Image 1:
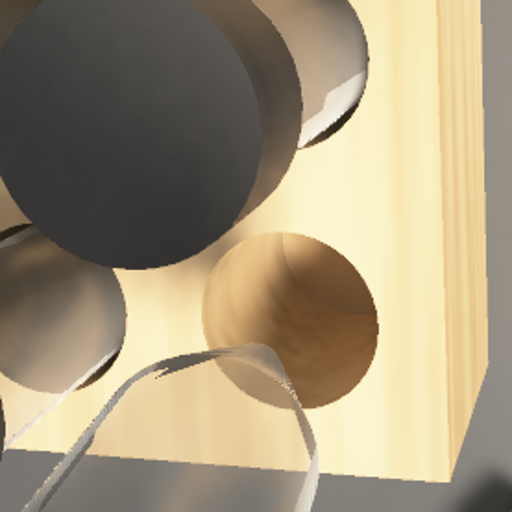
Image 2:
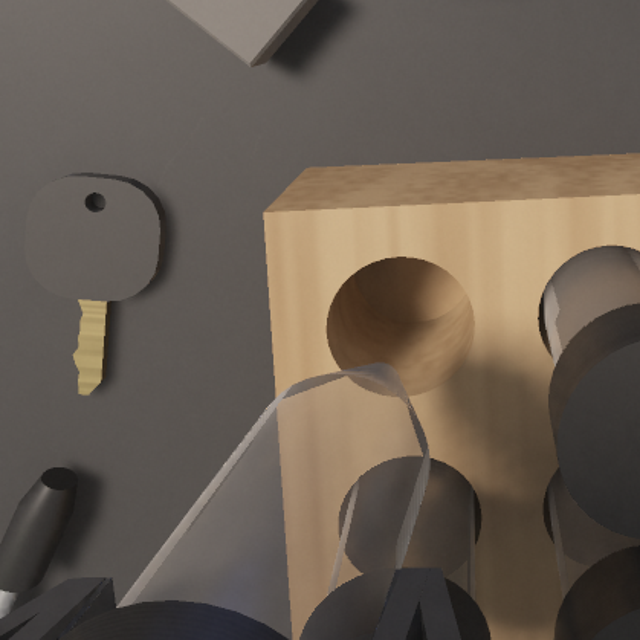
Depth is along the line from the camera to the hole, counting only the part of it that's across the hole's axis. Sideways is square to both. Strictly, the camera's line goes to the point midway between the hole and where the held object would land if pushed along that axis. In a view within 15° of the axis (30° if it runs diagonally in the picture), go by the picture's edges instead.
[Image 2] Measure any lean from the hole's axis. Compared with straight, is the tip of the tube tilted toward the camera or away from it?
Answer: The tip is tilted 2° toward the camera.

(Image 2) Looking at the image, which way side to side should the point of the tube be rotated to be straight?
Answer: Left

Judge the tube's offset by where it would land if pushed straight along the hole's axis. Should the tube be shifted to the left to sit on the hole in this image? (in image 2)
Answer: No

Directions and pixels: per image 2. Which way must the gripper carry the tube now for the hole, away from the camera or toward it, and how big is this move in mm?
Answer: Toward the camera, 1.9 mm.

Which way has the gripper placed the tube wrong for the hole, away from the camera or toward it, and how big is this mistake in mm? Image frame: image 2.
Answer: Away from the camera, 1.9 mm.

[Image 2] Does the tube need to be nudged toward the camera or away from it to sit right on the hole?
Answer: Toward it
